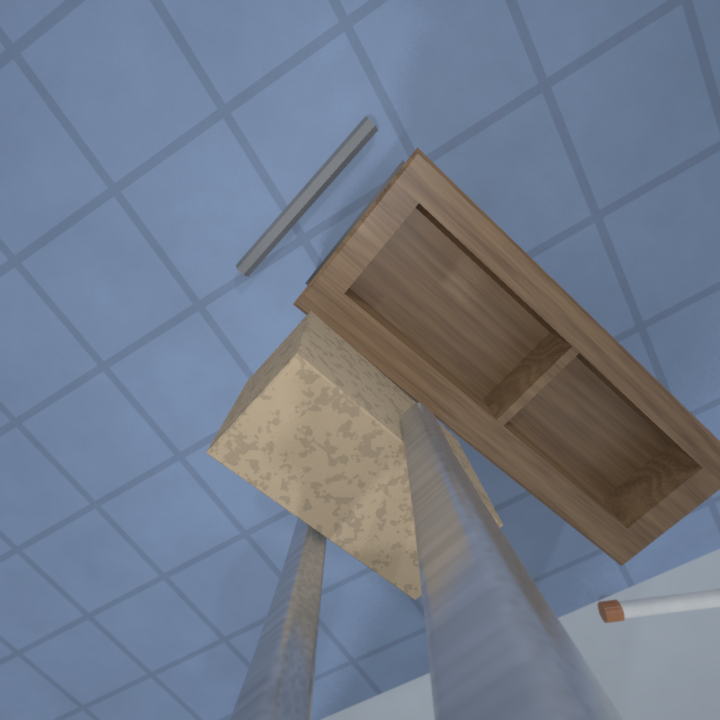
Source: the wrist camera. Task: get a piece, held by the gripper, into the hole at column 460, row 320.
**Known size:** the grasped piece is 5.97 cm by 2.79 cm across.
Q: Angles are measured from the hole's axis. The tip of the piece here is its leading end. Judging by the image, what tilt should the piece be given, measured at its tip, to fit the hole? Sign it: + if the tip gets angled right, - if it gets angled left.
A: 3°
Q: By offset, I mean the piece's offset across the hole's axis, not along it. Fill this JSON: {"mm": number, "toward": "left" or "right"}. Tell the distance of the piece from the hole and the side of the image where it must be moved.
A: {"mm": 38.3, "toward": "right"}
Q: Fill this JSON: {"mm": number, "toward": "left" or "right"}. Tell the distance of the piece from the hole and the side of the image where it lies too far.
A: {"mm": 38.3, "toward": "left"}
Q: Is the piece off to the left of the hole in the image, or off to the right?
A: It's off to the left.
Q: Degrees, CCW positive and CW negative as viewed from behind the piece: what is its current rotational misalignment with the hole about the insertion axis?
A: -3°
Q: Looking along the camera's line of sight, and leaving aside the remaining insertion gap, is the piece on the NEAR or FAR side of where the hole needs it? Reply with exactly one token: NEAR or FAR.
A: FAR
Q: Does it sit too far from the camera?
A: Yes.
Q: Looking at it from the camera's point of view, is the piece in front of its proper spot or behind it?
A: behind
